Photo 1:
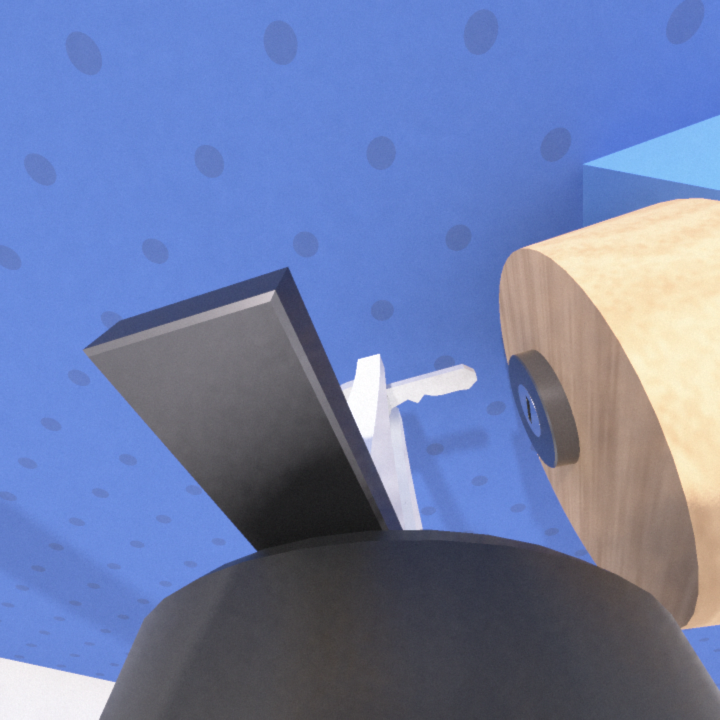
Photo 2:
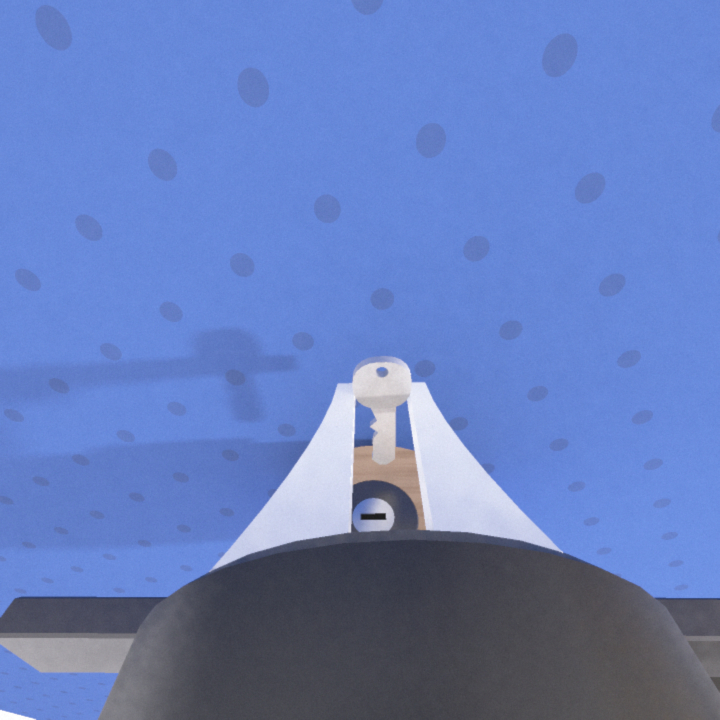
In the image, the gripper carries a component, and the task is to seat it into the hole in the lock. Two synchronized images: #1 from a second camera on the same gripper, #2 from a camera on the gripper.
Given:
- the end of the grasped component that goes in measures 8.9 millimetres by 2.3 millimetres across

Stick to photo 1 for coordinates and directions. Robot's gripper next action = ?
Move the component 13.9 mm down in the image and 9.0 mm towards the camera. Then push it straight in.
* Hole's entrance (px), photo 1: [529, 410]
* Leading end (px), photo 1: [475, 374]
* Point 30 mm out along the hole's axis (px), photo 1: [423, 436]
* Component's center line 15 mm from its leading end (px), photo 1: [428, 387]
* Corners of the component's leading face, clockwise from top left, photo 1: [473, 369], [475, 373], [477, 379], [474, 375]
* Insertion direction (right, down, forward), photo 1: [0.94, -0.28, -0.18]
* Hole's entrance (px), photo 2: [373, 516]
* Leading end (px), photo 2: [382, 462]
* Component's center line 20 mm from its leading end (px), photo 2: [382, 423]
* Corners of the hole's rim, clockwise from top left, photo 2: [360, 513], [386, 513], [386, 520], [360, 520]
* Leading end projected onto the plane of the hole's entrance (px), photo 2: [383, 478]
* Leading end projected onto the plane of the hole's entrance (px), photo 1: [507, 365]
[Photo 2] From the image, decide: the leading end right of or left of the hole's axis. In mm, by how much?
4.4 mm right
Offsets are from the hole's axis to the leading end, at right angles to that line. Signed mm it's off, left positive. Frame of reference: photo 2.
-4.4 mm
